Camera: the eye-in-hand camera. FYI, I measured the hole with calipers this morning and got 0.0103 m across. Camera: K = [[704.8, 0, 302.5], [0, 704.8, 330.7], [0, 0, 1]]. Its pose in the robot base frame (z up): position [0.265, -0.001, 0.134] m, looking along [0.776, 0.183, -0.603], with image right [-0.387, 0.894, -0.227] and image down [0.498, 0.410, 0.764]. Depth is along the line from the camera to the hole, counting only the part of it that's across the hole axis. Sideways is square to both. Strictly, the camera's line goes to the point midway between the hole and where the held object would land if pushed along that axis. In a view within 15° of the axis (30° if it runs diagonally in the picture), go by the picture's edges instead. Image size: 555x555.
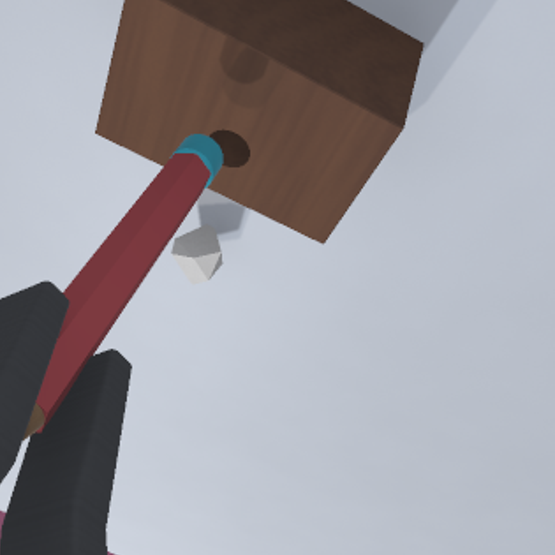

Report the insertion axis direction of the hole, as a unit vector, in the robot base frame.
[0.00, 0.00, -1.00]
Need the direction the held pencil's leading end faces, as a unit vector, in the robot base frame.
[0.18, 0.07, -0.98]
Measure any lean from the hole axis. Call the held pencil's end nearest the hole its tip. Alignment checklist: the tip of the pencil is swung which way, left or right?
right
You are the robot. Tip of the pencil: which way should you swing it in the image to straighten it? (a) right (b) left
b
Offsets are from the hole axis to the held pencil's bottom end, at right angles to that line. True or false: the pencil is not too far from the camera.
True
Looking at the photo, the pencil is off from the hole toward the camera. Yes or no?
Yes
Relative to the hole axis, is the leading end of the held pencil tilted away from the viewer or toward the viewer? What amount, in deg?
Away, 10 degrees
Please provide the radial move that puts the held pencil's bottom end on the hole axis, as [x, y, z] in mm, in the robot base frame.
[5.8, 4.2, 0.0]
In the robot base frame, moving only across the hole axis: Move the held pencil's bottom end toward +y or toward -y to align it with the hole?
+y
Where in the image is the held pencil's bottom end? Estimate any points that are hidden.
(203, 153)
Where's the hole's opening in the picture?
(228, 149)
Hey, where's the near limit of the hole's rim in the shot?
(236, 133)
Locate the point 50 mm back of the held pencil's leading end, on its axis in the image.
(101, 292)
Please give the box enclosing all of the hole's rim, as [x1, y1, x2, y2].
[206, 129, 250, 167]
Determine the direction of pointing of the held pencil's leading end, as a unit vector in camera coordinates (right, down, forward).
[0.22, -0.63, 0.75]
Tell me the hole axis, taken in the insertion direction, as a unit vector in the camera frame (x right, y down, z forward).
[0.23, -0.76, 0.60]
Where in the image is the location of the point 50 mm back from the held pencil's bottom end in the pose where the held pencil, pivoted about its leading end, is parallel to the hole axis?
(110, 335)
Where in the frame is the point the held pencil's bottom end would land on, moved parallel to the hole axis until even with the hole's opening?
(219, 122)
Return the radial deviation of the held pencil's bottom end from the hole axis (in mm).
7 mm
